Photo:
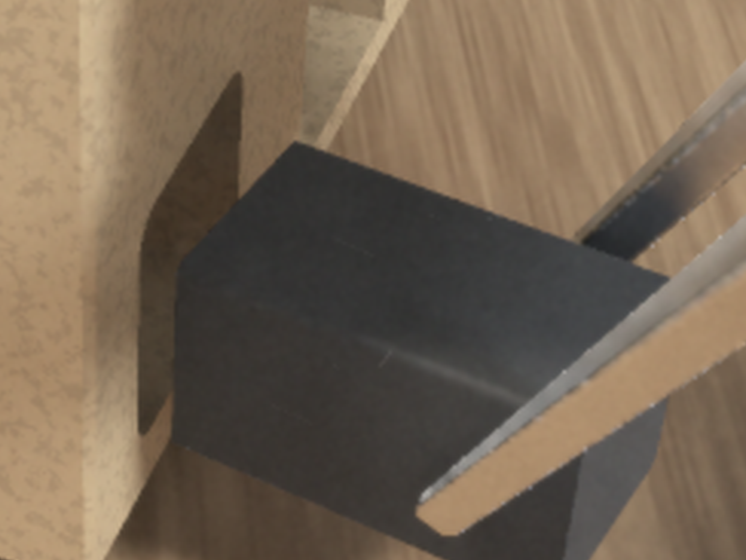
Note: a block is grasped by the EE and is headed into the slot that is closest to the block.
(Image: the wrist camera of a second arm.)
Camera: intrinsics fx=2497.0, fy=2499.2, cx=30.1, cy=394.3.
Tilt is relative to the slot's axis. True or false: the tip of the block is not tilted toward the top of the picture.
False
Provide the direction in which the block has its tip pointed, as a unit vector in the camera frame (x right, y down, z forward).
[-0.84, -0.36, 0.41]
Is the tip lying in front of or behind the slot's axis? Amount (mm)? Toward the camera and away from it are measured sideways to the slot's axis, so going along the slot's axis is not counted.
In front, 3.5 mm
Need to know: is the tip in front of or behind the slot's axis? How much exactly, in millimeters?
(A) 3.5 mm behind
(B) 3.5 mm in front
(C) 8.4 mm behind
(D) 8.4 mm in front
B
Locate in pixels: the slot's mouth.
(190, 254)
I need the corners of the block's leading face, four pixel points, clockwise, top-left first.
(298, 135), (286, 315), (170, 448), (175, 266)
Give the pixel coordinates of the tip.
(234, 292)
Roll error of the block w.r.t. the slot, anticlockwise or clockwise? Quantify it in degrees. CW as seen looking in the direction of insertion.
0 degrees
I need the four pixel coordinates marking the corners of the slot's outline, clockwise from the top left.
(244, 54), (234, 277), (136, 453), (139, 227)
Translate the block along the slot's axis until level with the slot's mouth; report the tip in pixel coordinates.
(176, 277)
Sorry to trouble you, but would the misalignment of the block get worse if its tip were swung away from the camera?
Yes
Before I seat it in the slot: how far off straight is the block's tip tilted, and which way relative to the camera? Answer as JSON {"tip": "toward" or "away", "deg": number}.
{"tip": "away", "deg": 8}
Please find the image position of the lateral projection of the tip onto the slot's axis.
(247, 268)
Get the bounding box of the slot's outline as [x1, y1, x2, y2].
[136, 54, 244, 453]
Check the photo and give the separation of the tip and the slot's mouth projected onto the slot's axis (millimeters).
6.7 mm
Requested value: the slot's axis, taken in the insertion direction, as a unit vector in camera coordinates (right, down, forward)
[-0.92, -0.25, 0.30]
